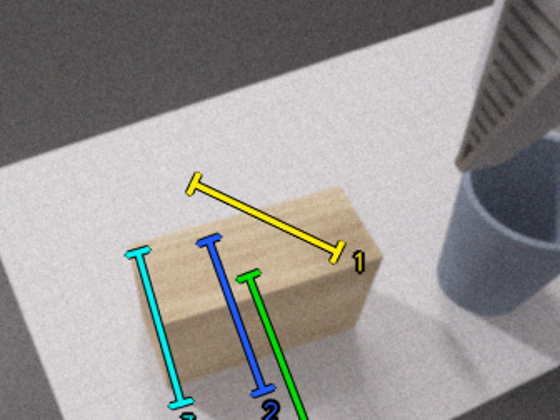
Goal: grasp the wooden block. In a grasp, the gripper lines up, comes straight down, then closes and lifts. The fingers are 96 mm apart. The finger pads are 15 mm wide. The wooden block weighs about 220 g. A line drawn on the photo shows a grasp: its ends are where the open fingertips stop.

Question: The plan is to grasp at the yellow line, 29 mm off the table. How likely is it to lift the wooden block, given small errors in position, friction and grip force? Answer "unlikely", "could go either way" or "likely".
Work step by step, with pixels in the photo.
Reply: Open fingertips: [193, 183] and [337, 252]
Way in: a finger hits the wooden block at [351, 205].
Answer: unlikely
